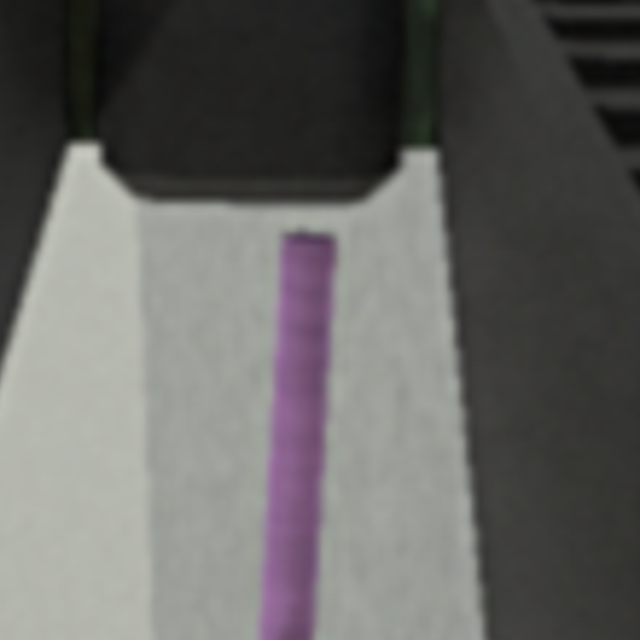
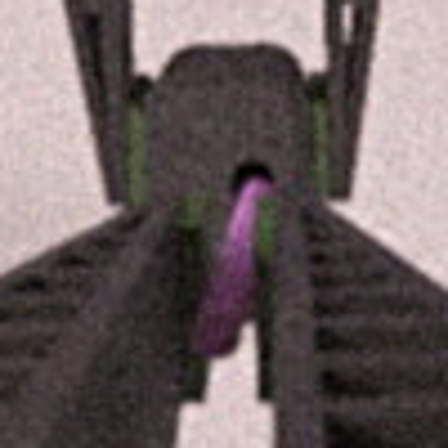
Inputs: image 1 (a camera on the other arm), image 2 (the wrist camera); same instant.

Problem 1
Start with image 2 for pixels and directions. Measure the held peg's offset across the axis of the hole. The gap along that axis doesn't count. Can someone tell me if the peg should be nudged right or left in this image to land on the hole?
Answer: It should be nudged left.

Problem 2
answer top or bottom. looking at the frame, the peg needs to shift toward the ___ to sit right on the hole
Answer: top

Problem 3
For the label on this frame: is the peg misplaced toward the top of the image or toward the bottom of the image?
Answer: Bottom

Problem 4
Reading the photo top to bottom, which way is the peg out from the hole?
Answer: Toward the bottom

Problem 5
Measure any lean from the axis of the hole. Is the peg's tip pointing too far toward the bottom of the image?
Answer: Yes

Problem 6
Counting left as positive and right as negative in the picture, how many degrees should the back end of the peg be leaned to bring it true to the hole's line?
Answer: -2°

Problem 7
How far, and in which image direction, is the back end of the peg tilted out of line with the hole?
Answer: 2° to the left
